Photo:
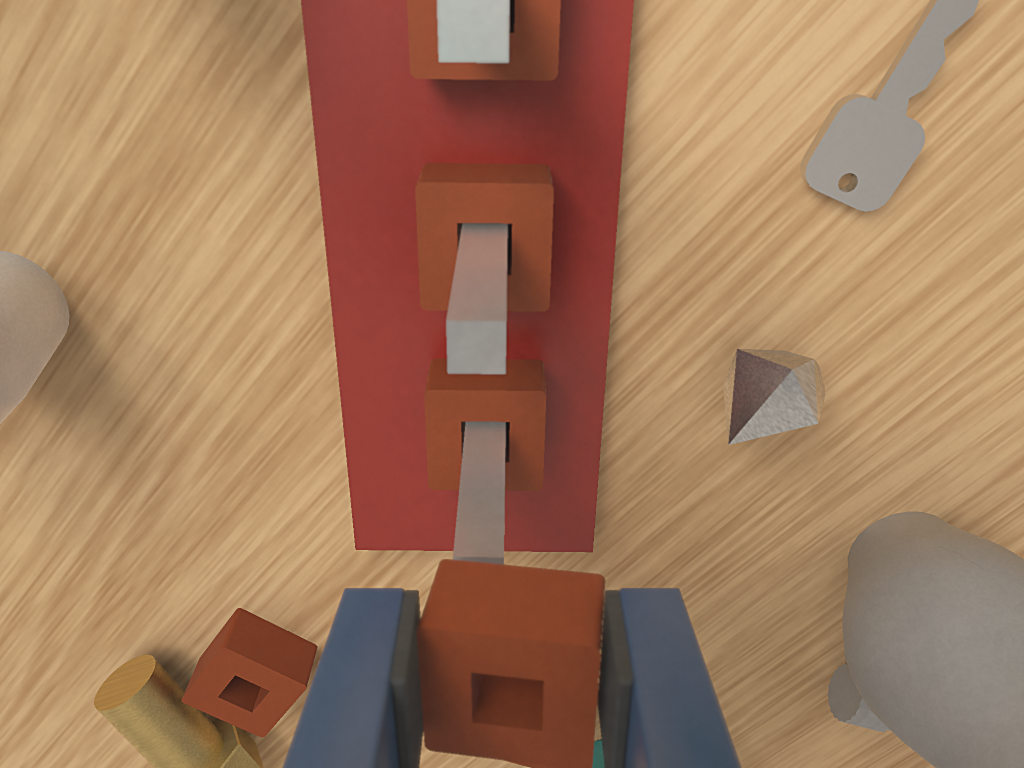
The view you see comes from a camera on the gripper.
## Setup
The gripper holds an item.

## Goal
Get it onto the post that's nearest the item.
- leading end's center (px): [521, 627]
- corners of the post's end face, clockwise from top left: [452, 556], [503, 557], [503, 595], [454, 595]
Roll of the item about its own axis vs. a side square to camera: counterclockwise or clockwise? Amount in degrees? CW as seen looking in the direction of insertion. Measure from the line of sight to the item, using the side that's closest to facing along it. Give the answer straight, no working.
counterclockwise, 7°
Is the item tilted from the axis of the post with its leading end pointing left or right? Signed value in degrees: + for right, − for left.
8
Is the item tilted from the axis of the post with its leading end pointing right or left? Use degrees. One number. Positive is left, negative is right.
-8
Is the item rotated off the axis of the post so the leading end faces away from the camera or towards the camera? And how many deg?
0°
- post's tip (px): [478, 576]
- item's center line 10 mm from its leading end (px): [512, 675]
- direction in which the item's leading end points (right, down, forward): [0.14, -0.47, 0.87]
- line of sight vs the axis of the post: 42°
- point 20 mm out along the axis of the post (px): [473, 666]
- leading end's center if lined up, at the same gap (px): [476, 626]
